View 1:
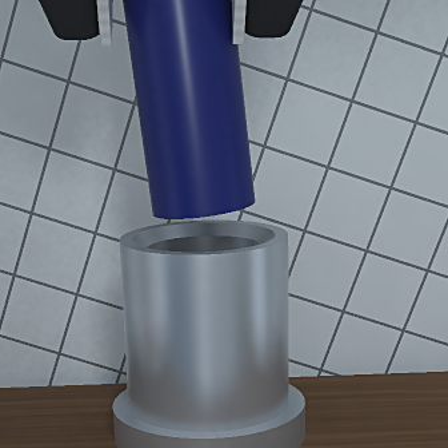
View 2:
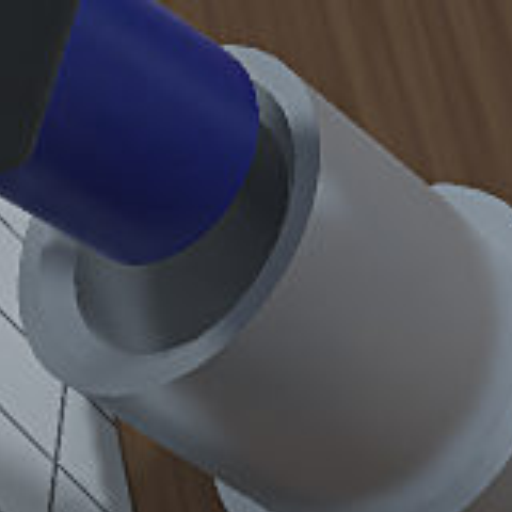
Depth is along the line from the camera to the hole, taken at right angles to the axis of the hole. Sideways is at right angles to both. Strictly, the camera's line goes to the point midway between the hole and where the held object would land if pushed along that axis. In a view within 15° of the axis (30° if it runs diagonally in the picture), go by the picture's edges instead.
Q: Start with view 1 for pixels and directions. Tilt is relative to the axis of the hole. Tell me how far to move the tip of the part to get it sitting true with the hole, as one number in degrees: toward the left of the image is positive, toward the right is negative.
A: 5°
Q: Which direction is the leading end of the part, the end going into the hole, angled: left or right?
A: right
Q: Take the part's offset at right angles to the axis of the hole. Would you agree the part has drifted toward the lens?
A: Yes
